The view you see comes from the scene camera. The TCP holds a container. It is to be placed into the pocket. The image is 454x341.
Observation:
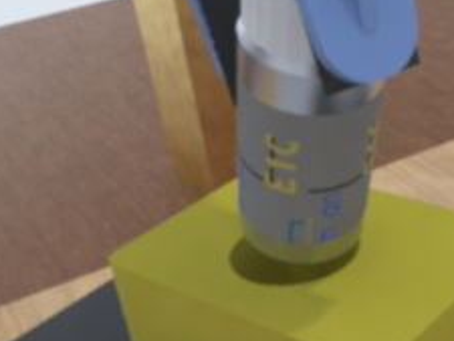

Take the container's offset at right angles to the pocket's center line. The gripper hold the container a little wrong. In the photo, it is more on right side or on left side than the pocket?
Right side
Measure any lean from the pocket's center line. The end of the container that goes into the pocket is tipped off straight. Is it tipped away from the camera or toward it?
away
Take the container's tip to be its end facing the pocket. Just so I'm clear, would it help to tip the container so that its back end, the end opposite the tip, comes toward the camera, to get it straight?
No
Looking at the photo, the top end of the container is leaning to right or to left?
right
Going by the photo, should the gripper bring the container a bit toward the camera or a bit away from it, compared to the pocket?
A bit away from the camera, 3 mm.
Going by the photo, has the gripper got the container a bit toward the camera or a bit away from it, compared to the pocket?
A bit toward the camera, 3 mm.
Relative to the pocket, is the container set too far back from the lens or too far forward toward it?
Too far forward toward the lens, 3 mm.
